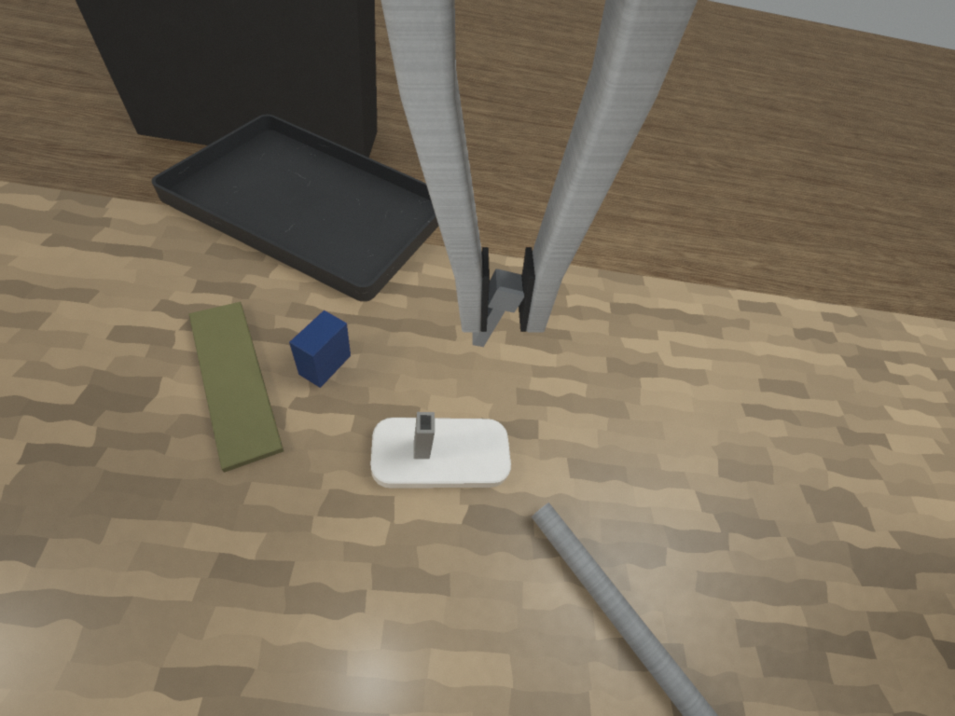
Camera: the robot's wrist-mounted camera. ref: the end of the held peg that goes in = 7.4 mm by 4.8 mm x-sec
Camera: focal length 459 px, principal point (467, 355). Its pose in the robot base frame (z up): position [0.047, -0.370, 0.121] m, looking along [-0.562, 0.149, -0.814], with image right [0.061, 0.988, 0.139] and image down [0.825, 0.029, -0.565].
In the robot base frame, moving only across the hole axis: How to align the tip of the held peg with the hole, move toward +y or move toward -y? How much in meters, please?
0.0170 m -y
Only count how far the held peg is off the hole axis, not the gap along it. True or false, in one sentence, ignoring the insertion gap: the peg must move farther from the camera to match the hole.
False, it must not move farther from the camera.
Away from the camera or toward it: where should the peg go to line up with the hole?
Toward it
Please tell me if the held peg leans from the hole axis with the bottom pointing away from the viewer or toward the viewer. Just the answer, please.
Toward
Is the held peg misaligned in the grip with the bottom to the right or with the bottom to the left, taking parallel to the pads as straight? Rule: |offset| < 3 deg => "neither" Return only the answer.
Left
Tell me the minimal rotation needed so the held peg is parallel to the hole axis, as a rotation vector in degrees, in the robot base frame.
[10, 0, 0]
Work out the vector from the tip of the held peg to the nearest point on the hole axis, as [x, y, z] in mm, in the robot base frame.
[4.3, -17.0, 0.0]
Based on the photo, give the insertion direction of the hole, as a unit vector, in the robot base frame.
[0.00, 0.00, -1.00]
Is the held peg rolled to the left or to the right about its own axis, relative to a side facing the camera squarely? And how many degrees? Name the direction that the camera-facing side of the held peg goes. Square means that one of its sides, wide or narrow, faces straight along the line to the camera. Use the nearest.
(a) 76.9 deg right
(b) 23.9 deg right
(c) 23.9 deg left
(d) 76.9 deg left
b
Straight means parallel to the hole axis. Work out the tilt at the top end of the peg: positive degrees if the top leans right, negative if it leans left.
+9.8°
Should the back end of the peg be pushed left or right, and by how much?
Left, 9.8°
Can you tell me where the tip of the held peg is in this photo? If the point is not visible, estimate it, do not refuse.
(477, 338)
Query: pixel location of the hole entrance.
(425, 422)
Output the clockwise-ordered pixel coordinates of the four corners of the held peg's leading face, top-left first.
(472, 330), (483, 332), (483, 347), (472, 345)
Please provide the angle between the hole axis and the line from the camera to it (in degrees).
26.5
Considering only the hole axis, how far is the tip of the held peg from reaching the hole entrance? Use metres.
0.0685 m
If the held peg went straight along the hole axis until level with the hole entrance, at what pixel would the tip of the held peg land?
(457, 415)
